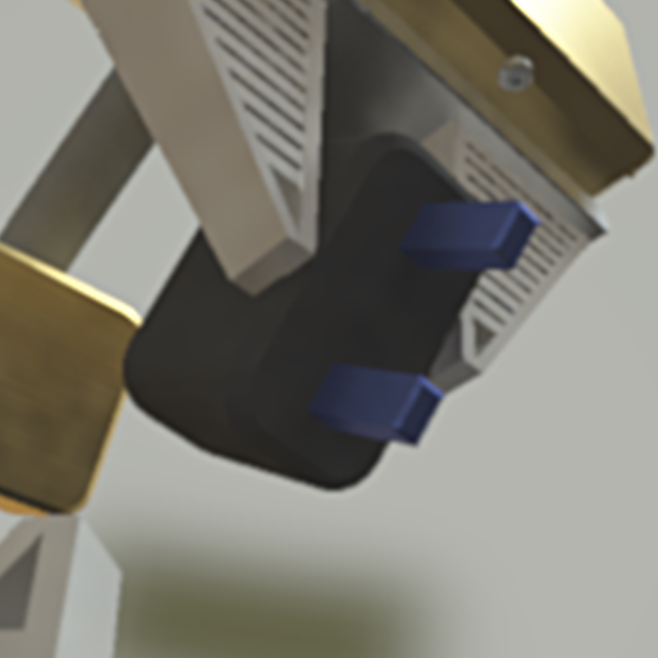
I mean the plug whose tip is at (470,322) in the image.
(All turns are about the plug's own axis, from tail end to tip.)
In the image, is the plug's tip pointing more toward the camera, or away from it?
Toward

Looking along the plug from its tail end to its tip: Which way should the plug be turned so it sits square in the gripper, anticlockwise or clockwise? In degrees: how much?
5° clockwise
